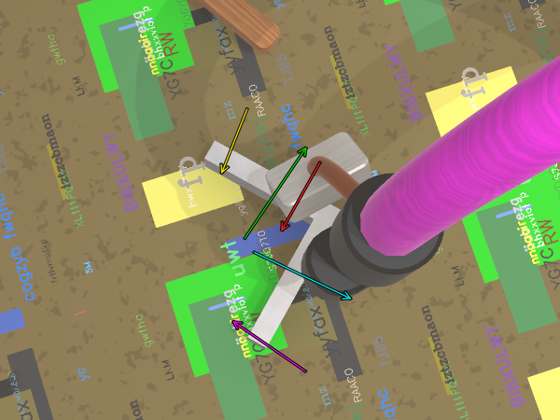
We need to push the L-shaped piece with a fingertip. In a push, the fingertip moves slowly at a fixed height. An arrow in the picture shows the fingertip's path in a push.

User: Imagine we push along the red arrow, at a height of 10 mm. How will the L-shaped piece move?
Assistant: It slides along with almost no turn.
